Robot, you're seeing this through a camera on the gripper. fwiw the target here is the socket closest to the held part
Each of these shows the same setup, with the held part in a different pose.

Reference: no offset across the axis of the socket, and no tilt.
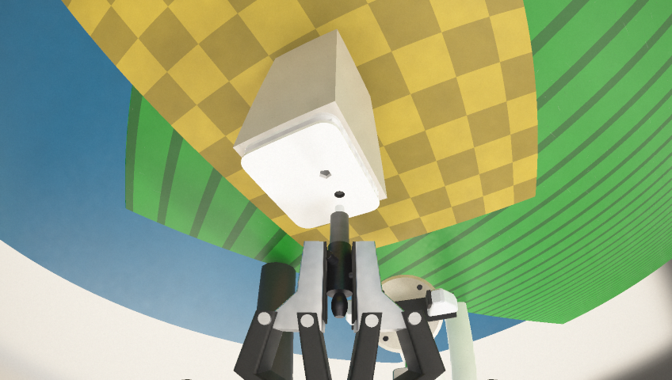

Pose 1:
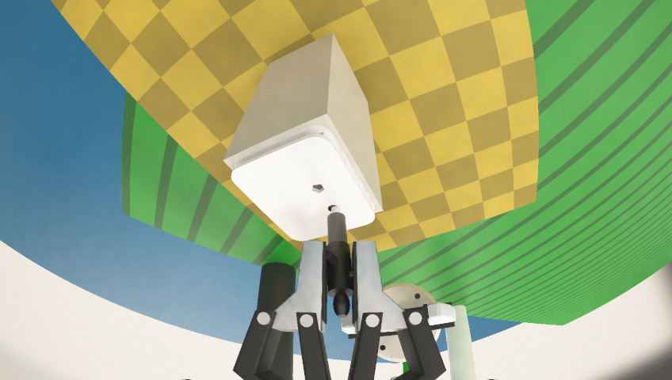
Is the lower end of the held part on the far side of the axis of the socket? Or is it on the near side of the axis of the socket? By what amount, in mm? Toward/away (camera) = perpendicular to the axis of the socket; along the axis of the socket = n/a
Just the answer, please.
0.0 mm

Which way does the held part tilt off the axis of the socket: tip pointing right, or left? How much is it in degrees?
3 degrees left

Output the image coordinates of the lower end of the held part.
(335, 209)
